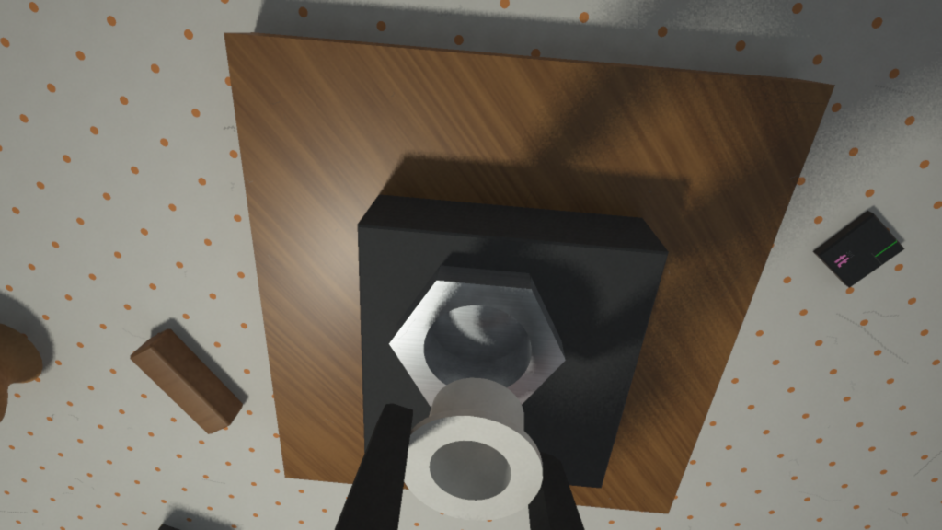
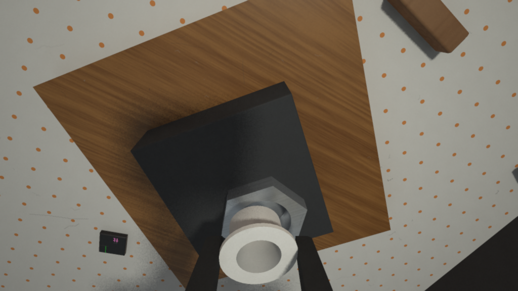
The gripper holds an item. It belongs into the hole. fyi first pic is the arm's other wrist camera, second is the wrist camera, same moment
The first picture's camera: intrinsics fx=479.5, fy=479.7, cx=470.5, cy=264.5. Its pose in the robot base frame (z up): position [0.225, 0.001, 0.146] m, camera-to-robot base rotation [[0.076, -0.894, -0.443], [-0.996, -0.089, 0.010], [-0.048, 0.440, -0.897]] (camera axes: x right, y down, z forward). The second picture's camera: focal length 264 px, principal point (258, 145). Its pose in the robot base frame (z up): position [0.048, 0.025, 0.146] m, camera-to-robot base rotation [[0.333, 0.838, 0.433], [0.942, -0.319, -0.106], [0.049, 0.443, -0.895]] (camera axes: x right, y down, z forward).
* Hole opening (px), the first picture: (477, 351)
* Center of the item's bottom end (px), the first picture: (477, 415)
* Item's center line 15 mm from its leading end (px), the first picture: (471, 460)
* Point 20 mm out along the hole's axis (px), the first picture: (474, 402)
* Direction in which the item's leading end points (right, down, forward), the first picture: [0.11, -0.43, 0.90]
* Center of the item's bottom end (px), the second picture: (254, 226)
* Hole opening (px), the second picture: (263, 223)
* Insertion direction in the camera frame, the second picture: [-0.05, -0.44, 0.90]
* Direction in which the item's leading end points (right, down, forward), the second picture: [-0.11, -0.43, 0.90]
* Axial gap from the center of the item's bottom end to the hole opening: 12.5 mm
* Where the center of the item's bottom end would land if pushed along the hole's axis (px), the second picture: (254, 208)
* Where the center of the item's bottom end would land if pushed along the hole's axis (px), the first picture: (478, 383)
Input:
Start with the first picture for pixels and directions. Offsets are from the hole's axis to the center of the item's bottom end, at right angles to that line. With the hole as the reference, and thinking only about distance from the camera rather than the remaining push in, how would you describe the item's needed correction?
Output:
Closer to the camera
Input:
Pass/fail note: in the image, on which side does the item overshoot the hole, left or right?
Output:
Right
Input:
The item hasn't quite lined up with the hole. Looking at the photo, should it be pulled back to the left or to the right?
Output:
It should be pulled back to the left.
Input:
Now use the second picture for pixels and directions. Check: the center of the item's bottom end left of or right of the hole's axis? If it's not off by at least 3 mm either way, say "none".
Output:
Left
